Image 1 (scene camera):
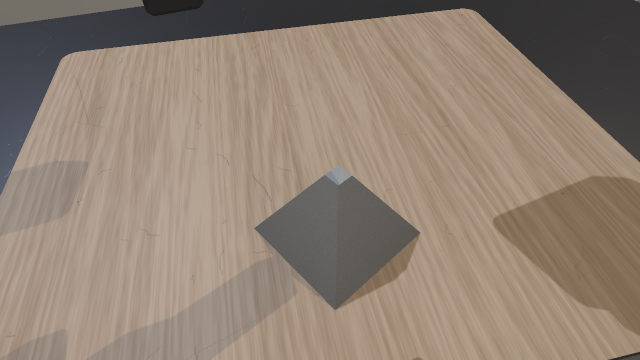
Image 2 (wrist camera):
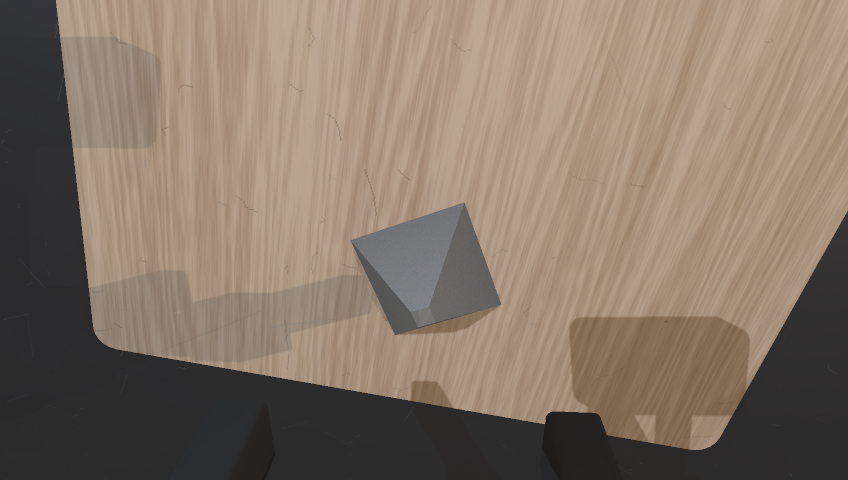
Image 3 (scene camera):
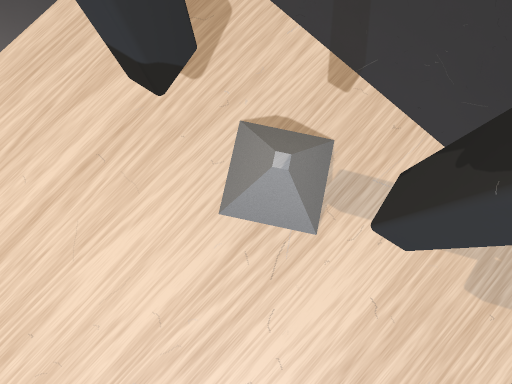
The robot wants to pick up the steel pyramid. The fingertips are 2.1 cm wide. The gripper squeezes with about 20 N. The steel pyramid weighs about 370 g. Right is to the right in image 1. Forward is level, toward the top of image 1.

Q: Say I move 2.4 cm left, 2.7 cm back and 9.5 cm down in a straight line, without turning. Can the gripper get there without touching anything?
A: No
